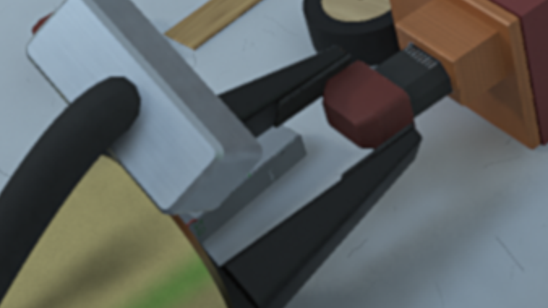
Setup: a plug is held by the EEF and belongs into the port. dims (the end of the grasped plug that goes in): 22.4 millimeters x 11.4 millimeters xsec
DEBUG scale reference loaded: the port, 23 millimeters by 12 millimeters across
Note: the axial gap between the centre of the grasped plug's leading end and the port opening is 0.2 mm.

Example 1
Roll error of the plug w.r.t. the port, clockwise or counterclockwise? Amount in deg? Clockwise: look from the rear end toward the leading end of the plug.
0°
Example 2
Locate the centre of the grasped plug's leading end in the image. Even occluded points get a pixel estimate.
[428, 66]
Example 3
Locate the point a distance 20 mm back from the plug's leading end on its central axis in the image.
[382, 96]
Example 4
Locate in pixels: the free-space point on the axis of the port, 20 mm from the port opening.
[383, 96]
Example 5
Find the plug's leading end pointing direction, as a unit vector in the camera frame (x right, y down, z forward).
[0.72, -0.49, 0.49]
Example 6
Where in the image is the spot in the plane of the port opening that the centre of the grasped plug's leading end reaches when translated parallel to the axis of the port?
[428, 65]
